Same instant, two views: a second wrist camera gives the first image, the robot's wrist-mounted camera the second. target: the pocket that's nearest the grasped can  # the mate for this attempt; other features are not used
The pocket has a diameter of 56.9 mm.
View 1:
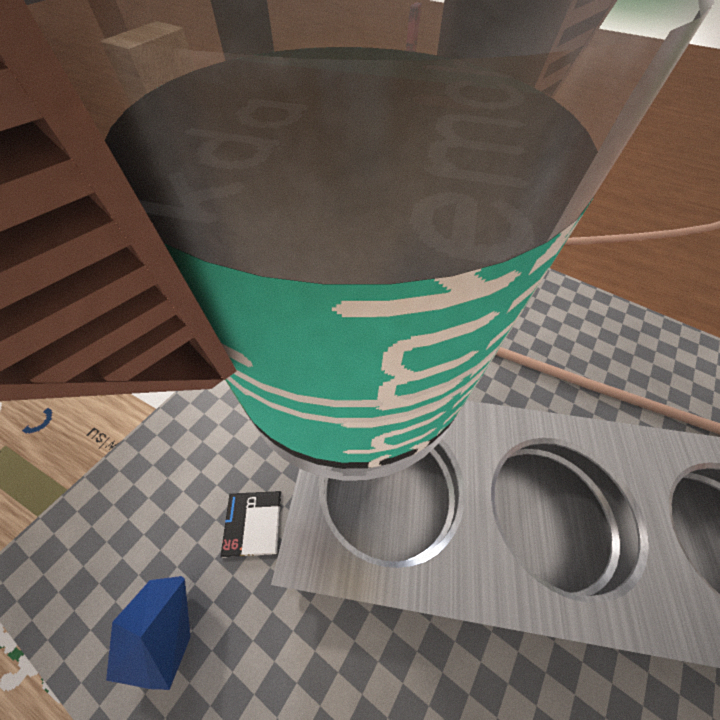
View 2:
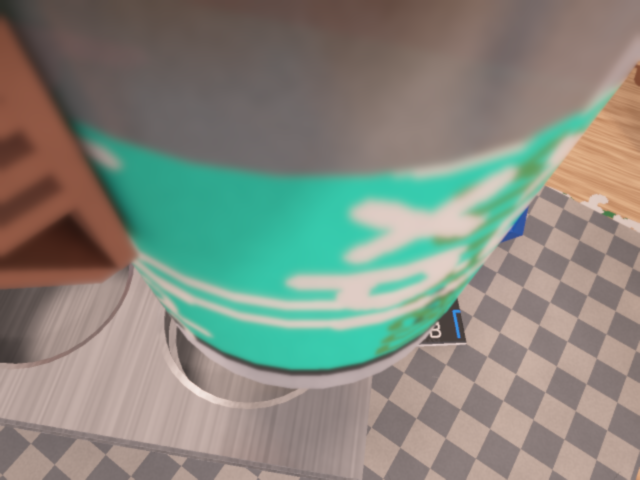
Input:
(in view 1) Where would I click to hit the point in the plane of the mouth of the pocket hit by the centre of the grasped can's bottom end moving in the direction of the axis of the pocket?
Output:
(352, 452)

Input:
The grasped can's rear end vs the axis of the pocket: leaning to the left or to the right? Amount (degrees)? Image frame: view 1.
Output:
0°

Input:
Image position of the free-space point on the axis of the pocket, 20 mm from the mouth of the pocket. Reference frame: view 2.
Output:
(247, 283)

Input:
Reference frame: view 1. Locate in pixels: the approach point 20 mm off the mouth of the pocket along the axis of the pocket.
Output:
(397, 470)

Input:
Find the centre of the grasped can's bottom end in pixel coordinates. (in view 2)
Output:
(307, 239)

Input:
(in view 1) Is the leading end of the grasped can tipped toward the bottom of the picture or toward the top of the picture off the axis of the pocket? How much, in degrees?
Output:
Down, 1°

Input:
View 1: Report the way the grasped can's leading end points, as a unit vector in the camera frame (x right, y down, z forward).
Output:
[-0.02, 0.55, 0.83]

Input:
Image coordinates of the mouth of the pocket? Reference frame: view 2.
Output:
(254, 309)

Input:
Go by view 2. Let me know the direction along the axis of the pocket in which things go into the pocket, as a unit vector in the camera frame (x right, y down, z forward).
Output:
[-0.03, 0.49, 0.87]

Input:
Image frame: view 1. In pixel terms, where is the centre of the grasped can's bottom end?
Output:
(353, 375)

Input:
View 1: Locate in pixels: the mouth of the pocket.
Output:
(391, 482)

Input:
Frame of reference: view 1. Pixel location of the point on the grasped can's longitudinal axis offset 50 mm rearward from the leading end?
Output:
(353, 194)

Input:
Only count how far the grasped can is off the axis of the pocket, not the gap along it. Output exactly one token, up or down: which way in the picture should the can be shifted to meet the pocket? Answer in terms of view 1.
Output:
down

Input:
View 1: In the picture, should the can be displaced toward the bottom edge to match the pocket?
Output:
Yes

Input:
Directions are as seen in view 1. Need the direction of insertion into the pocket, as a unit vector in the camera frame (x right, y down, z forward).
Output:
[-0.02, 0.53, 0.85]

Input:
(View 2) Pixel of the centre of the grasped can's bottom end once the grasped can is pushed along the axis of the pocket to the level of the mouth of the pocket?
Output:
(305, 348)
